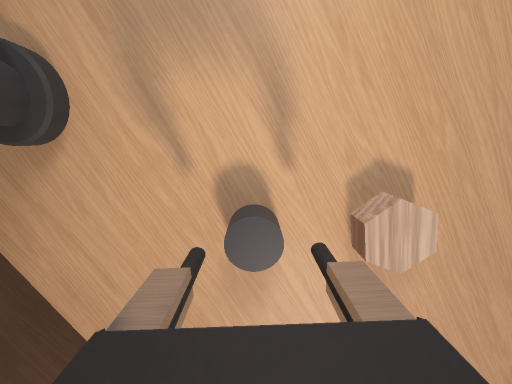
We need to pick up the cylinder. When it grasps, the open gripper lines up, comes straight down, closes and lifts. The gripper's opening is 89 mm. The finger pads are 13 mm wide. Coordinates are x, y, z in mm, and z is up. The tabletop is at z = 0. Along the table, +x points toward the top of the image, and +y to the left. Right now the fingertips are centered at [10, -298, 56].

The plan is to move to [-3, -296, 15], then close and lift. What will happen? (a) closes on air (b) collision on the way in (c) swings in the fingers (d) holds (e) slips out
d

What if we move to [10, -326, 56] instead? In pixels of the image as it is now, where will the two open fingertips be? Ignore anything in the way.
[239, 252] and [342, 248]

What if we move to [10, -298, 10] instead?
[215, 230] and [298, 227]
